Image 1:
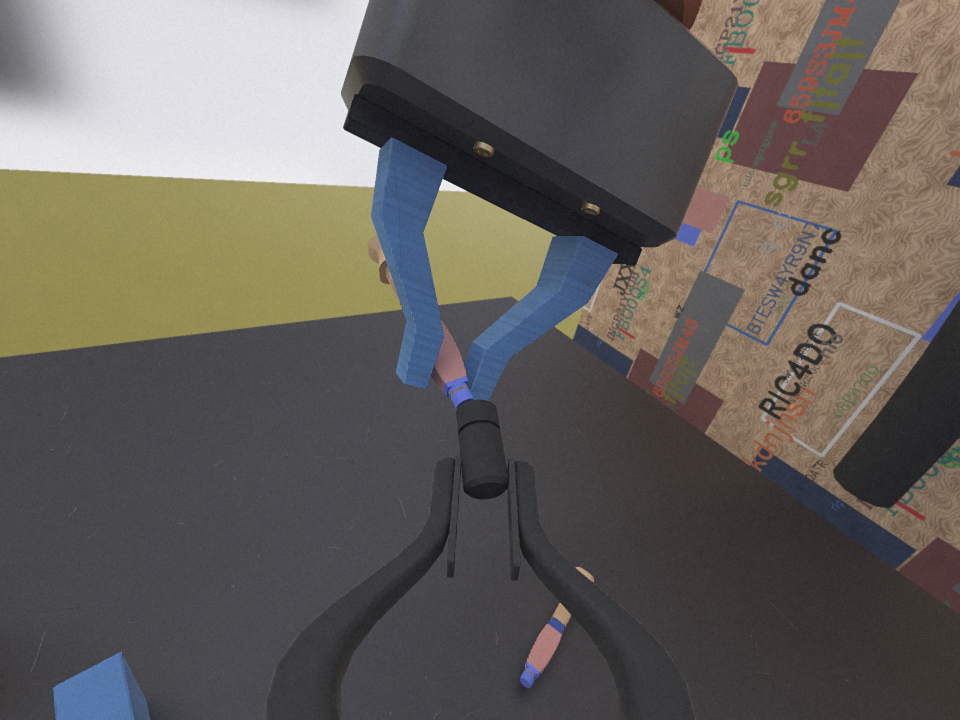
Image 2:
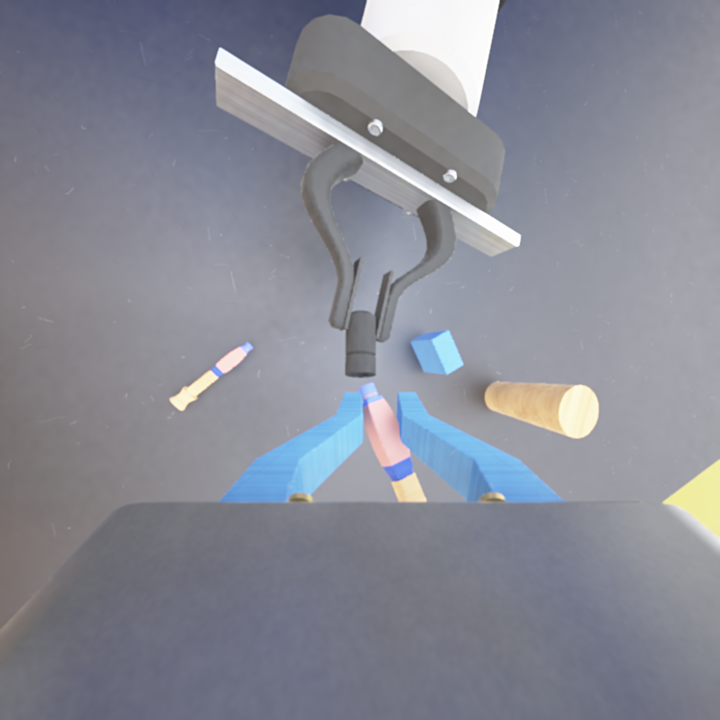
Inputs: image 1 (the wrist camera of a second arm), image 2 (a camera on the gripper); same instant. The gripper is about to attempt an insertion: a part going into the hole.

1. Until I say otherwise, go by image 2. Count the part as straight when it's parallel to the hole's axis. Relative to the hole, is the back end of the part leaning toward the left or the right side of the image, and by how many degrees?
Toward the right side, 21.9 degrees
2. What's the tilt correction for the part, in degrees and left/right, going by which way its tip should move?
21.9° right
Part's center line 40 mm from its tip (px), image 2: [408, 489]
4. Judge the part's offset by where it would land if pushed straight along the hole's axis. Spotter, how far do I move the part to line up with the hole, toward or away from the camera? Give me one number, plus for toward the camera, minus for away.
+2 mm
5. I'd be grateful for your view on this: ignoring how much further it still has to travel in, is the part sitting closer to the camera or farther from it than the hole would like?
farther
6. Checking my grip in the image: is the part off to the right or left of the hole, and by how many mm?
Right, 2 mm
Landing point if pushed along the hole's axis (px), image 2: [365, 376]
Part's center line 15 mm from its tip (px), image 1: [444, 364]
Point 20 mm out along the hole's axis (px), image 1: [469, 360]
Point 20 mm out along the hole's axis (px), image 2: [360, 429]
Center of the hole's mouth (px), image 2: [360, 374]
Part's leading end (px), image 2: [365, 385]
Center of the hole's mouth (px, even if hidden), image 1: [476, 412]
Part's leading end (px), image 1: [465, 404]
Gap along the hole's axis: 4 mm
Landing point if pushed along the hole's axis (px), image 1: [466, 415]
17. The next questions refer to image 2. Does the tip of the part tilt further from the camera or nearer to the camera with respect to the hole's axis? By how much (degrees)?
Nearer, 0.7°
